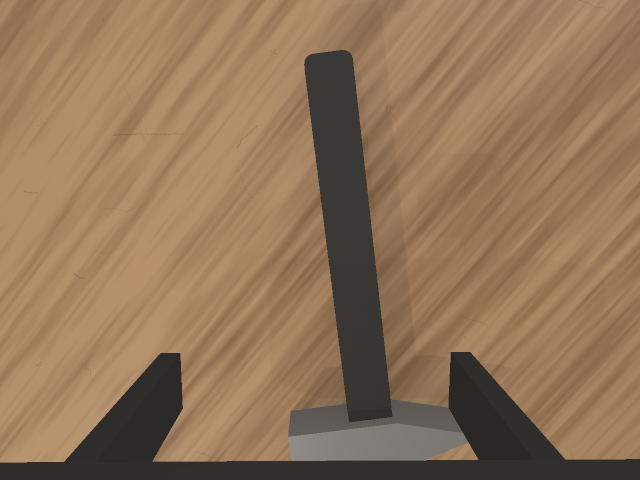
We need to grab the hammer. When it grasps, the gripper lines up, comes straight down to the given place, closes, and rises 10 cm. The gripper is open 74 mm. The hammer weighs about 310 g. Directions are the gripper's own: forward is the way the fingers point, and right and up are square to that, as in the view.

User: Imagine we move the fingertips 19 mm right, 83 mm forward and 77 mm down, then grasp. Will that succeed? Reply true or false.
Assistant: false

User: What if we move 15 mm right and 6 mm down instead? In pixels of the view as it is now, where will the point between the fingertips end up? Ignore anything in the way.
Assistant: (369, 399)

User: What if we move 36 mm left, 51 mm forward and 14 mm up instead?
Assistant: (223, 285)
